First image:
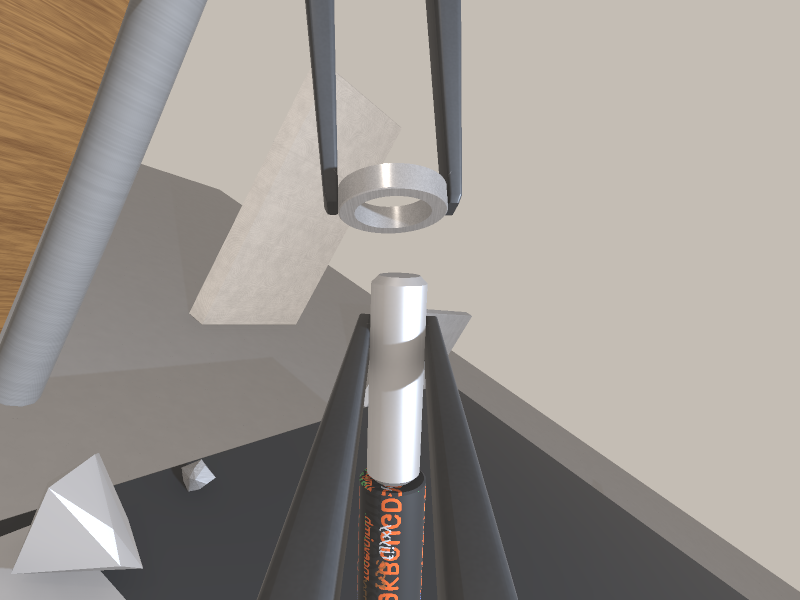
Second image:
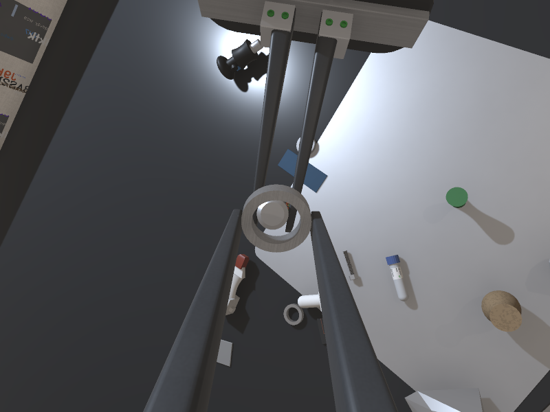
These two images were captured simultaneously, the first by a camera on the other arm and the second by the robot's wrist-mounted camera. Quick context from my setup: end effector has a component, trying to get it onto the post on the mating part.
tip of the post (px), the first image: [399, 275]
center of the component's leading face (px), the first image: [393, 213]
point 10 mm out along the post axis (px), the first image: [400, 236]
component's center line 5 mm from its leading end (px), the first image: [392, 195]
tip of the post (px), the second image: [272, 214]
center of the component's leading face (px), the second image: [276, 215]
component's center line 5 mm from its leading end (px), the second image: [276, 221]
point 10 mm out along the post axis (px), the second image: [271, 215]
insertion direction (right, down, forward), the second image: [0.04, -0.02, 1.00]
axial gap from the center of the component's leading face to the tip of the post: 1.6 cm
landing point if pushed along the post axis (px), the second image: [277, 213]
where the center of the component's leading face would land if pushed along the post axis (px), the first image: [391, 275]

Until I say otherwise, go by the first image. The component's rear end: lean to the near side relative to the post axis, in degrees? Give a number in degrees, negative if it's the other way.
-24

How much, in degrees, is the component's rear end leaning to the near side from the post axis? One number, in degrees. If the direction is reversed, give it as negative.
-24

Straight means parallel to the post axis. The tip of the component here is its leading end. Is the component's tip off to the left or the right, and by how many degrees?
The right, 4°

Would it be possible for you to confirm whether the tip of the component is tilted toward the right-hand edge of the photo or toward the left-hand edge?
It is tilted toward the right-hand edge.

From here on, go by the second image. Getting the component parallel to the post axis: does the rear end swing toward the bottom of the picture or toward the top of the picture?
up
